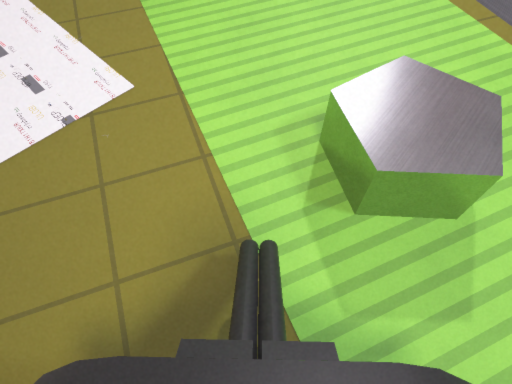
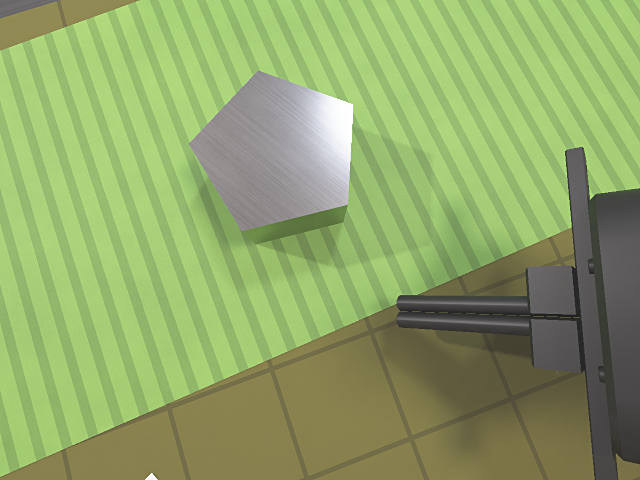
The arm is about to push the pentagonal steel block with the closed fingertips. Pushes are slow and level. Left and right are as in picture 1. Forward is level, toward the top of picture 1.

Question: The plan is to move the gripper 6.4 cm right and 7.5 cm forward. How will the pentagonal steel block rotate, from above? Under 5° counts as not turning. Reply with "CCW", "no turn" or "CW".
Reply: CW

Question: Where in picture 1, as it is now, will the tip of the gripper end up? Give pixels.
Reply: [377, 120]
